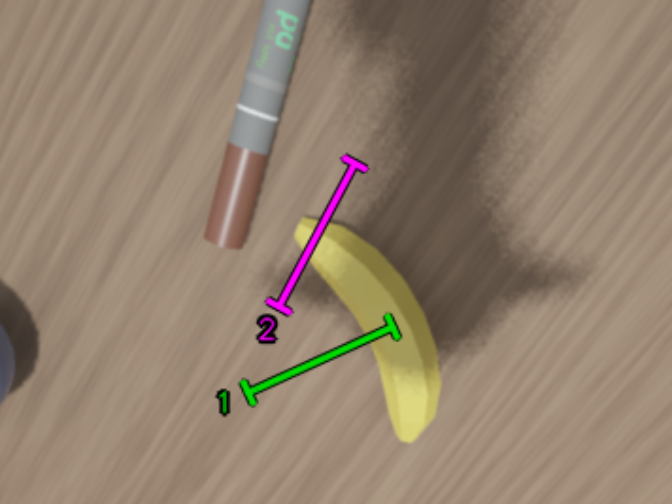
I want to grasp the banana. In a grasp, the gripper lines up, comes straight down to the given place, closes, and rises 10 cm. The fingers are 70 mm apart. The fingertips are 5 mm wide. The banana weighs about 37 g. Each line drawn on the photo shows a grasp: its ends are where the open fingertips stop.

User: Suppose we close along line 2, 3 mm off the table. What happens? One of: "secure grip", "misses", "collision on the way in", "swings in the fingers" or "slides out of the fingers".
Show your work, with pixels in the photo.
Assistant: Open fingertips: (279, 306) and (354, 163)
Way in: clear.
The fingers overlap it by 13 mm from their tips.
Width at the pads: 16 mm
Once gripped, the pads press on it about 20° from head-on.
Weight: about 37 g
Center of mass: (386, 329), 48 mm horizontally from the middle of where it's gripped
The pads can hold that.
Answer: secure grip
